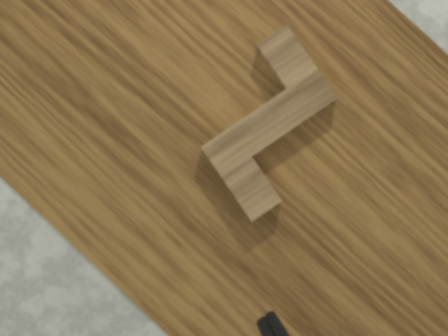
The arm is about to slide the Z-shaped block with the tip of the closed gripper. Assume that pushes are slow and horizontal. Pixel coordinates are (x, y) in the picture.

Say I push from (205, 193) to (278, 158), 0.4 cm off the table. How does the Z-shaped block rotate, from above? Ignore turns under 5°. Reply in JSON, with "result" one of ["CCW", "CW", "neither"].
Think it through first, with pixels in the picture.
In the picture, it goes mostly right.
The center of mass is at (269, 122).
The push's line passes below the center of mass.
Pushing right, below the center of mass, turns it counterclockwise.
Answer: {"result": "CCW"}
